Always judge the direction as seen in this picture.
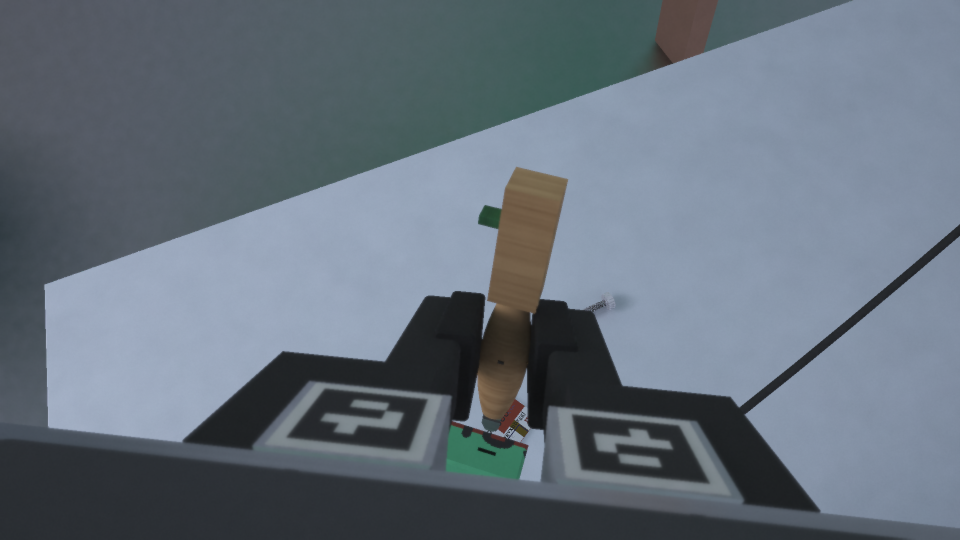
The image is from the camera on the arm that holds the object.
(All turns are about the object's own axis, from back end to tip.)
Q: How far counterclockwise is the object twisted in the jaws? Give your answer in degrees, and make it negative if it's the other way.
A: -10
